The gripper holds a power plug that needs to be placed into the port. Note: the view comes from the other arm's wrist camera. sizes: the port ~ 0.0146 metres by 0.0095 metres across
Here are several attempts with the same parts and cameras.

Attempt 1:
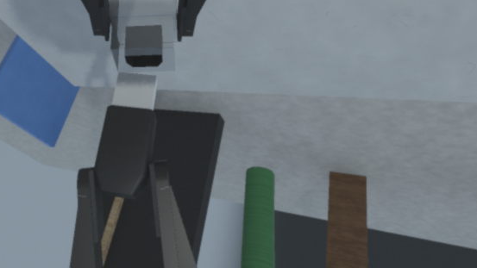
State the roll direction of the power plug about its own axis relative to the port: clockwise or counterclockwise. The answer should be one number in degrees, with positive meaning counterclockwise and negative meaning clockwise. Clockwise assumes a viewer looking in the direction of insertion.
0

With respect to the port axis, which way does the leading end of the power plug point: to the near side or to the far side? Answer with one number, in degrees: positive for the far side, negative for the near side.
0
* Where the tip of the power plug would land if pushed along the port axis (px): [139, 60]

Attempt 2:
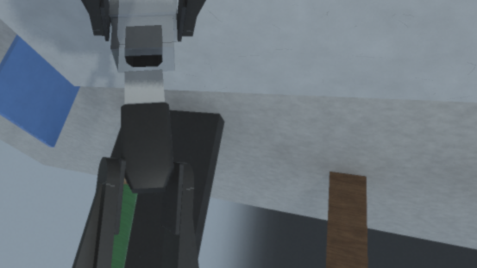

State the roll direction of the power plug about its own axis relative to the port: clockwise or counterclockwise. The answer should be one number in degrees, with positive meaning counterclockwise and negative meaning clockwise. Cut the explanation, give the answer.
-2

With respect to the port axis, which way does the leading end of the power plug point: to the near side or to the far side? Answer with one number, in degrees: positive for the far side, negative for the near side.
1
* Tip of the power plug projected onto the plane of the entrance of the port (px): [144, 61]

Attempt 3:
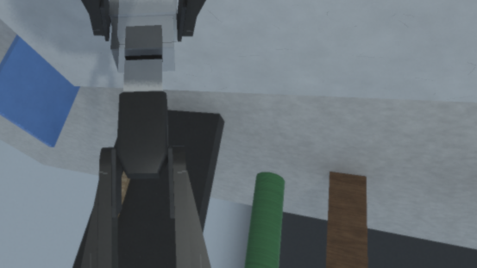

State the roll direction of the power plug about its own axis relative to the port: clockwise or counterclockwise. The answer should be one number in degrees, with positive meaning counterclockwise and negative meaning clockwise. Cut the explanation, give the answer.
0

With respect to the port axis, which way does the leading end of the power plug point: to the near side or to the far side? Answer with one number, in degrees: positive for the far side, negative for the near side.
0
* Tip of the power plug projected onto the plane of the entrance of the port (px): [144, 61]
